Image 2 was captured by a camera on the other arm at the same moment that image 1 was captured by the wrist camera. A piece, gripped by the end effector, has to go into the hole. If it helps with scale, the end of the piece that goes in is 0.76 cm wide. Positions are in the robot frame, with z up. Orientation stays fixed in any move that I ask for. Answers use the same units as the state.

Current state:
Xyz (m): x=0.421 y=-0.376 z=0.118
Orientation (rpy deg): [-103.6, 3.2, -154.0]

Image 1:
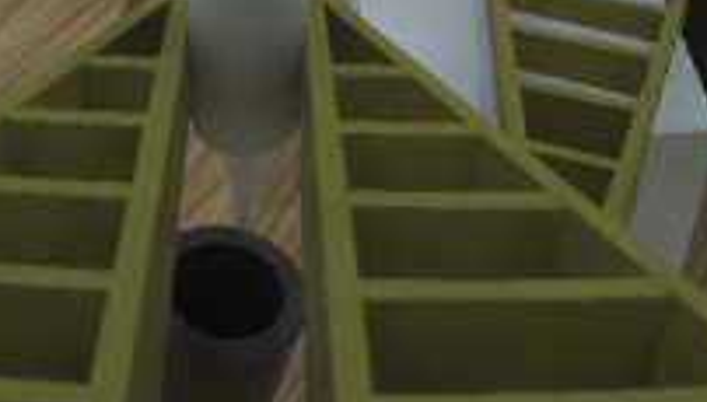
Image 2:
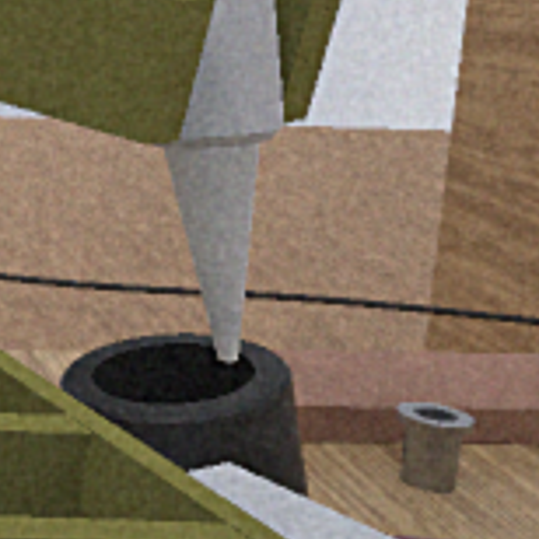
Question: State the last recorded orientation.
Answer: [-103.6, 3.2, -154.0]
